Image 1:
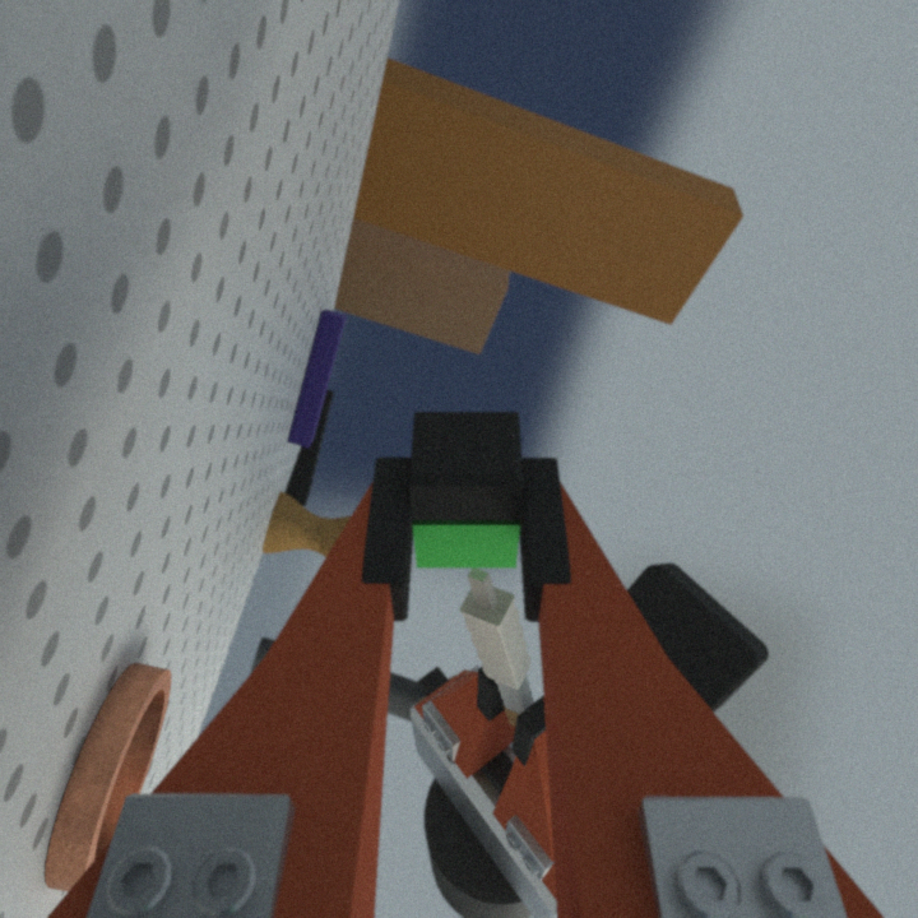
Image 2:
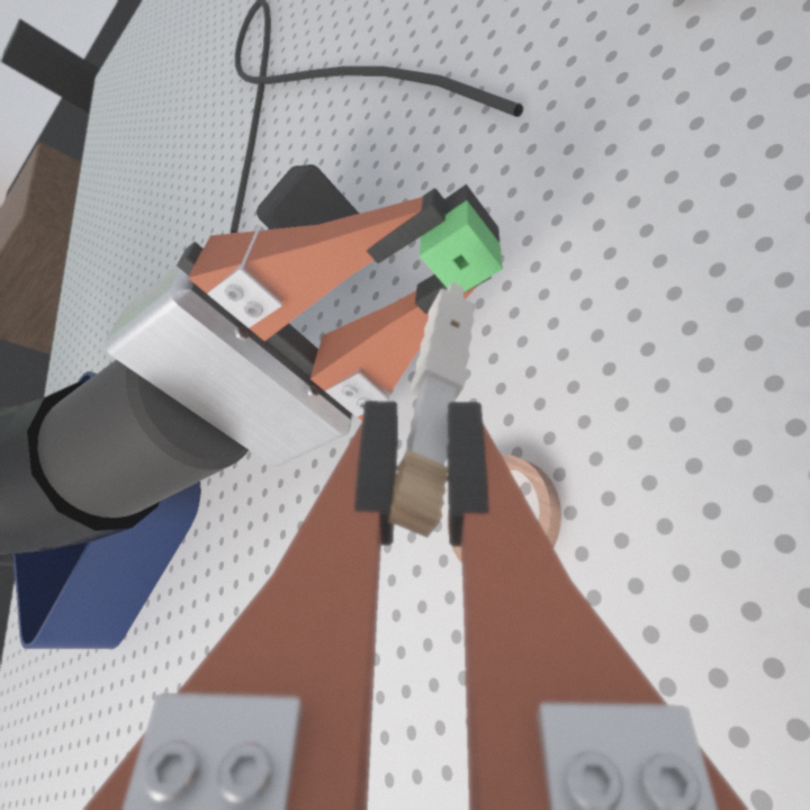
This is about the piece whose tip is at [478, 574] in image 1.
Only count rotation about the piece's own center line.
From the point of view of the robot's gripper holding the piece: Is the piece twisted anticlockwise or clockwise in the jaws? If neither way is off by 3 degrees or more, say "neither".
clockwise
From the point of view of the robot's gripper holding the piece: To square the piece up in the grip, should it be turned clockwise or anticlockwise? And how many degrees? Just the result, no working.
anticlockwise, 25 degrees
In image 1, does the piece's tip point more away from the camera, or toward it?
toward
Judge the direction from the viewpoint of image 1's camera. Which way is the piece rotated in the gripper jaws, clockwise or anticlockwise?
anticlockwise
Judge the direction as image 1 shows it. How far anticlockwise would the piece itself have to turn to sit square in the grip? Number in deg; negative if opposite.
-25
